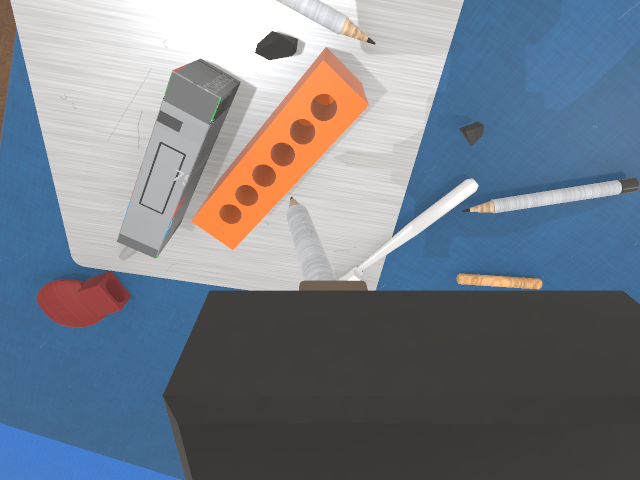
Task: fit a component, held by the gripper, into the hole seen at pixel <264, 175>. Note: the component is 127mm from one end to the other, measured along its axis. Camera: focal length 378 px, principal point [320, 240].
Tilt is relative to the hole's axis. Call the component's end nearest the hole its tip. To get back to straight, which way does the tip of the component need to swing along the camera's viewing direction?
Toward the camera
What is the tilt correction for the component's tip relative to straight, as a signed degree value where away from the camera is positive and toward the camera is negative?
-9°
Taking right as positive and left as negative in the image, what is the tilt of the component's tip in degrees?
-11°
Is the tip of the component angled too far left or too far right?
Too far left
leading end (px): [291, 197]
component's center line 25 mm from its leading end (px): [297, 215]
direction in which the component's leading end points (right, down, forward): [-0.19, -0.45, 0.87]
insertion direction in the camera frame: [0.03, -0.53, 0.85]
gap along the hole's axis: 25.7 mm
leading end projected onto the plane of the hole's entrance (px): [295, 178]
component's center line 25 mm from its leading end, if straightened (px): [286, 220]
